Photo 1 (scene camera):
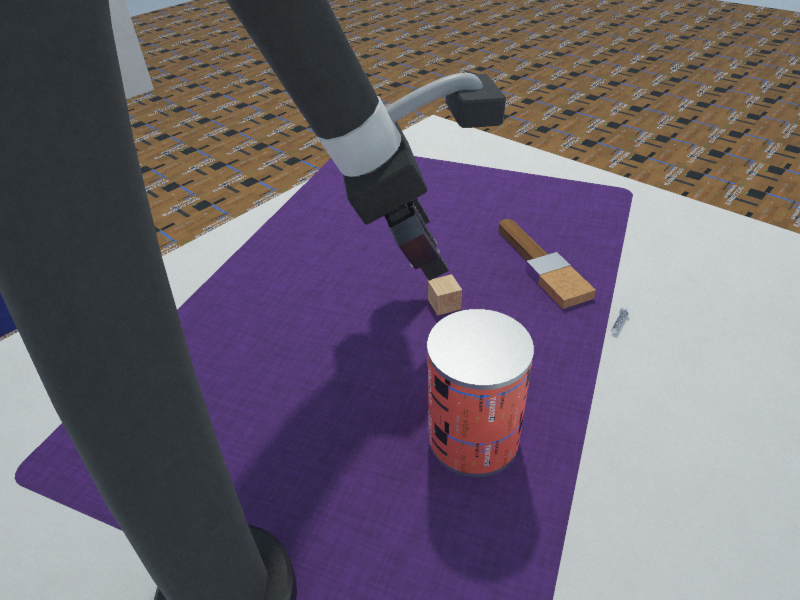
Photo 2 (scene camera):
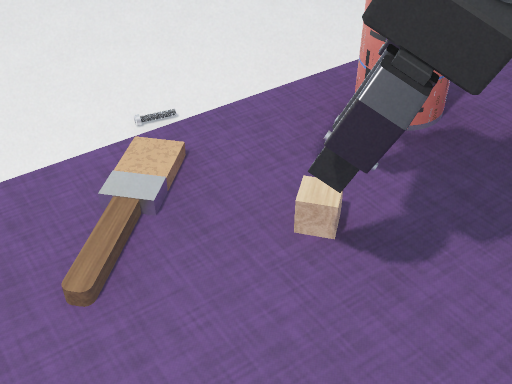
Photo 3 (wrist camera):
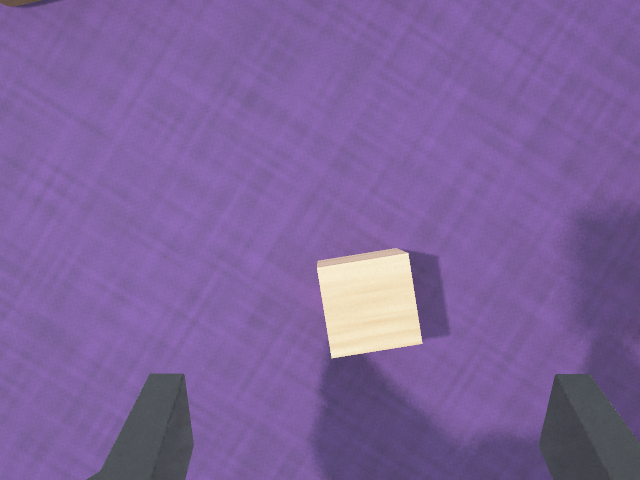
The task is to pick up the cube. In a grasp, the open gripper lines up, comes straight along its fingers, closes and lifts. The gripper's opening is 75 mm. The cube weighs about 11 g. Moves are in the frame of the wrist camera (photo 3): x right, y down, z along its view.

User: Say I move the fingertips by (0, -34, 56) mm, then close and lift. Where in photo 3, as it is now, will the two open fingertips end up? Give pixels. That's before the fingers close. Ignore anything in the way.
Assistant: (231, 247) and (477, 247)

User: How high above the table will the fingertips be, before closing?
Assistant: 15 mm

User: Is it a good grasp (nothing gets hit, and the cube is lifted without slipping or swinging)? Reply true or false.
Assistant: true
